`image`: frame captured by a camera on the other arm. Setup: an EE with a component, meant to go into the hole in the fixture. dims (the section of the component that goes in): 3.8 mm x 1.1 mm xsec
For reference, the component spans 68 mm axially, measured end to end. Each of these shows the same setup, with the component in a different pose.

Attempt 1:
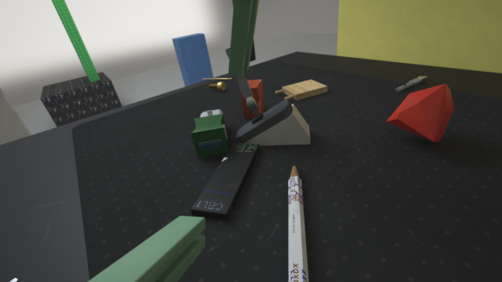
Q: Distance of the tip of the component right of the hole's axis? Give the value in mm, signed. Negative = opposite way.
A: +1.3
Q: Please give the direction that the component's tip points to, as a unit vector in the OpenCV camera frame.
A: [0.38, 0.88, 0.29]

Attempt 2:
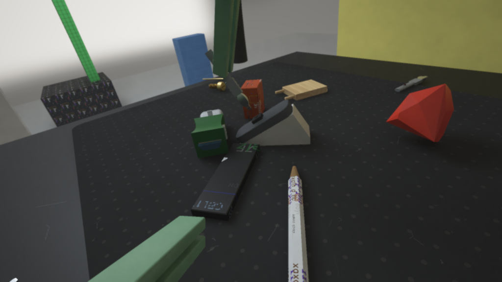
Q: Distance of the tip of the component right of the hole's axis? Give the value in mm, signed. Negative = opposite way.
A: -0.1
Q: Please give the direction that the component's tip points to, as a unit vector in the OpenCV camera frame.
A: [0.57, 0.74, 0.36]

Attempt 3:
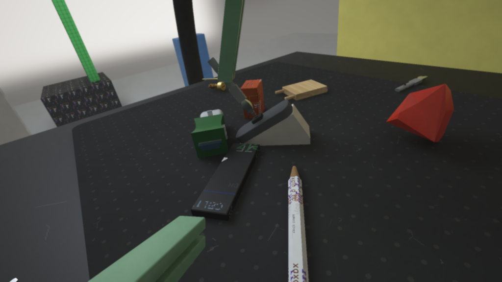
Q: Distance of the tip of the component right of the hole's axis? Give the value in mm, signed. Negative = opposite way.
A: 0.0
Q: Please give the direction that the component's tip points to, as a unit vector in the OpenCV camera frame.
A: [0.61, 0.72, 0.33]

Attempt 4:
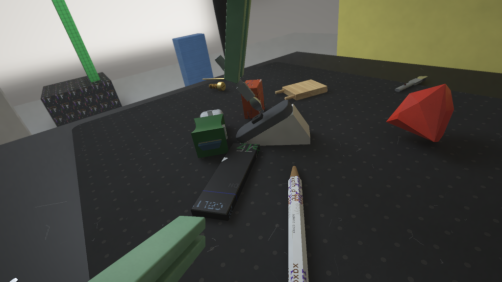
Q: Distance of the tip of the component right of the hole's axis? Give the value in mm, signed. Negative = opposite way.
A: +8.2
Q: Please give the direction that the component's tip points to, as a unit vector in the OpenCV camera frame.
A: [0.62, 0.68, 0.39]

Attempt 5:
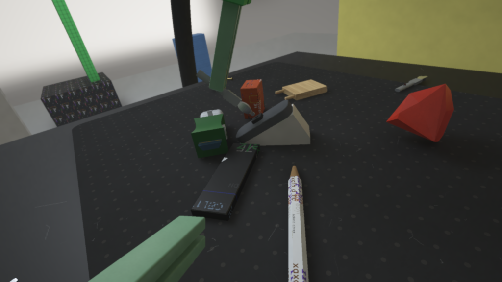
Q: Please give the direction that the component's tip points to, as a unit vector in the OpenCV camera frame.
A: [0.79, 0.58, 0.19]

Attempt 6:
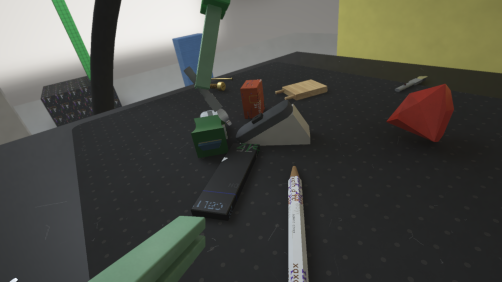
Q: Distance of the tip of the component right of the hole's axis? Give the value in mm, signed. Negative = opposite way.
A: -25.1
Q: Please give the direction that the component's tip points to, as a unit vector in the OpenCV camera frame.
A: [0.59, 0.77, 0.25]

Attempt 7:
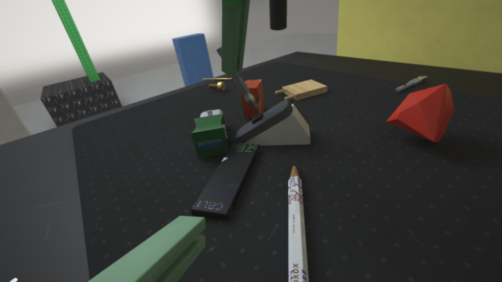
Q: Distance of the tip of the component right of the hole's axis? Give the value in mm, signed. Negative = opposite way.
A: +5.0
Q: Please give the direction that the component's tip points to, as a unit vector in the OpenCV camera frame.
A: [0.51, 0.75, 0.42]

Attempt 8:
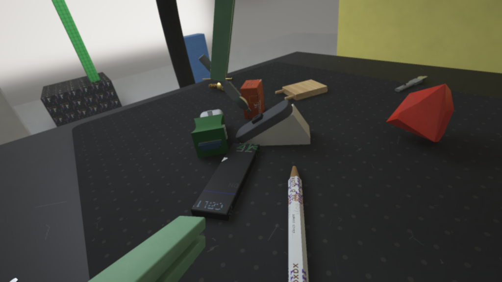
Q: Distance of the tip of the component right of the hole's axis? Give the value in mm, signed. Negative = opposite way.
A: -1.8
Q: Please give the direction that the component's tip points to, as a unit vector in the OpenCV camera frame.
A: [0.62, 0.66, 0.42]
